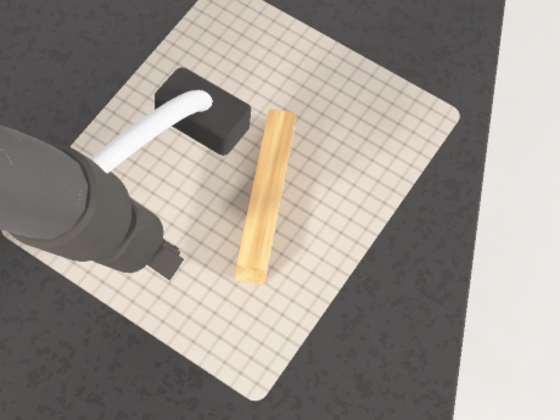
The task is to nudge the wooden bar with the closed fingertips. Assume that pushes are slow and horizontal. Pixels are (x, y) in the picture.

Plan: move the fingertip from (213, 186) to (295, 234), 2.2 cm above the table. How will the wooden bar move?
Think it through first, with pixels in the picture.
In the picture, it goes mostly right.
The center of mass is at (266, 195). Projected to the push's height, it's at (267, 191).
The push's line passes below the center of mass.
Pushing right, below the center of mass, turns it counterclockwise.
Answer: It slides, and turns counterclockwise by about 35° (seen from above).
